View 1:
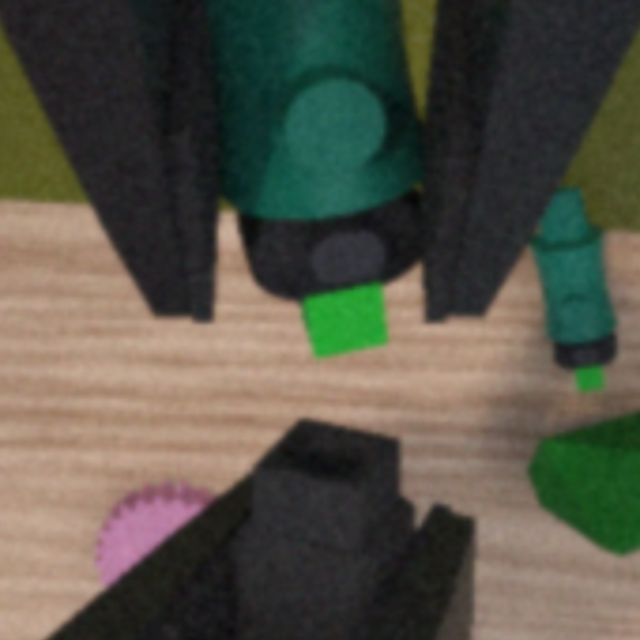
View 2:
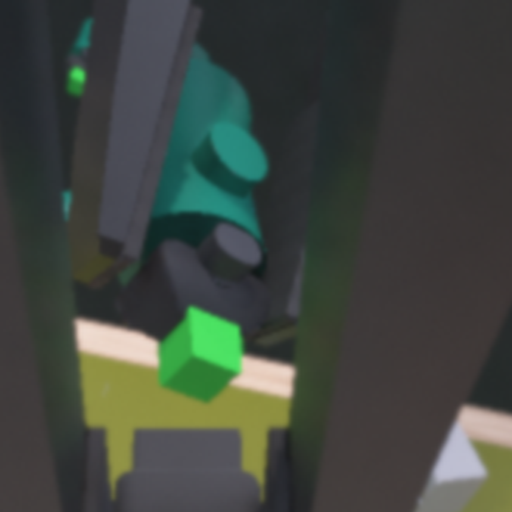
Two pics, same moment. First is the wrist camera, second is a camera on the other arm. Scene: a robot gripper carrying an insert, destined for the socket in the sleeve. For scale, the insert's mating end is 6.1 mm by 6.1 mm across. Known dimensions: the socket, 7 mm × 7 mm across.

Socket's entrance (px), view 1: (328, 450)
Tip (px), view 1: (344, 333)
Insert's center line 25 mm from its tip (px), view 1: (307, 48)
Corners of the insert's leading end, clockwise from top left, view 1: (302, 321), (373, 307), (389, 345), (314, 360)
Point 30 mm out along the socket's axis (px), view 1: (331, 109)
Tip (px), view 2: (201, 380)
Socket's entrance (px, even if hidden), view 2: (187, 462)
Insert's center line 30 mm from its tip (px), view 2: (183, 160)
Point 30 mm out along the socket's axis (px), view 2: (187, 262)
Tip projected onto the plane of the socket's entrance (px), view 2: (201, 461)
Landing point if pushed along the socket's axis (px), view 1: (343, 454)

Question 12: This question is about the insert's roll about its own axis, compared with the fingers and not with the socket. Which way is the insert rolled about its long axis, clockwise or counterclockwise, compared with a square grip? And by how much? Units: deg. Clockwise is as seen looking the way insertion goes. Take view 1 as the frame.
Counterclockwise, 10.4°

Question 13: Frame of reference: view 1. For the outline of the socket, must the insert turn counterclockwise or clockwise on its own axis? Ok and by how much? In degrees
Clockwise, 33.8°

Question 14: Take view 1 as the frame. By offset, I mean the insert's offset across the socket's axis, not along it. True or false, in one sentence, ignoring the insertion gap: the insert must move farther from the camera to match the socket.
True, it must move farther from the camera.

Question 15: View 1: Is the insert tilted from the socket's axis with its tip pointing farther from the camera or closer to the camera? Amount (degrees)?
Farther, 8.0°

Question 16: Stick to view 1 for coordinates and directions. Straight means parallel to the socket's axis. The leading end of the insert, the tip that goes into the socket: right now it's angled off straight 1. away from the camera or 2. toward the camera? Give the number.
1

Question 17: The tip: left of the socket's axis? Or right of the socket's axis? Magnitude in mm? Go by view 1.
Right, 1.3 mm

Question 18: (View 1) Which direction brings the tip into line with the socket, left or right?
Left

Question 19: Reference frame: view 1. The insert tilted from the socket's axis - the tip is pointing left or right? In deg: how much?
Right, 7.1°

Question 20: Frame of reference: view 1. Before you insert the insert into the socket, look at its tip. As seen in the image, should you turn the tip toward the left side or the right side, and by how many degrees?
The left side, 7.1 degrees
